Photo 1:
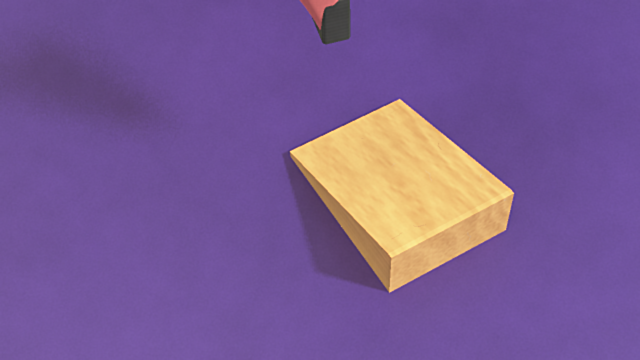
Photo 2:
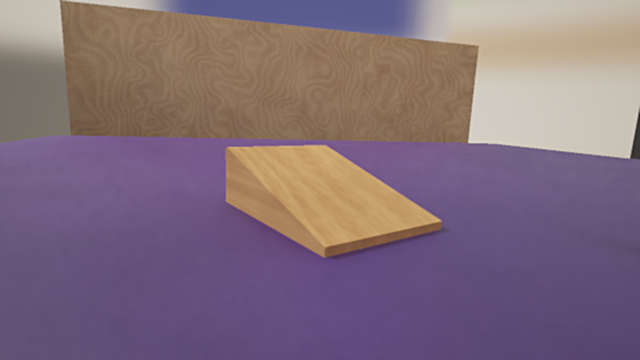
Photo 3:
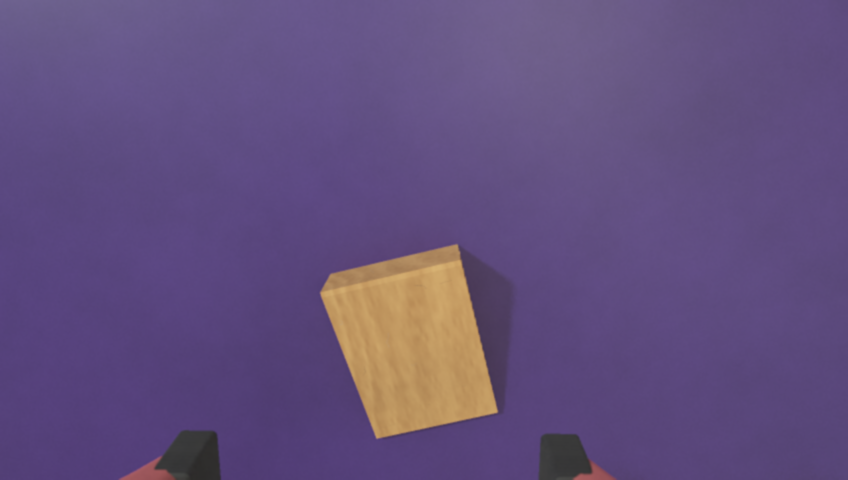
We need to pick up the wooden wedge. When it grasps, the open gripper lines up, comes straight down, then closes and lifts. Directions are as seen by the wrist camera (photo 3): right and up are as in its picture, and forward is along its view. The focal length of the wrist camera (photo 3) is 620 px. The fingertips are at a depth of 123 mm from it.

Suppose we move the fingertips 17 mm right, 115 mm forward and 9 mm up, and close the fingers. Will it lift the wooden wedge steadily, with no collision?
No

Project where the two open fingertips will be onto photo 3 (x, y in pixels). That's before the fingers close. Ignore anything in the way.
(364, 334) and (528, 335)

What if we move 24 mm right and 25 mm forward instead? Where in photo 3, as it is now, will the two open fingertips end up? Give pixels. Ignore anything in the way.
(354, 430) and (618, 433)

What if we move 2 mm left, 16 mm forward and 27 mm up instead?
(235, 323) and (517, 325)
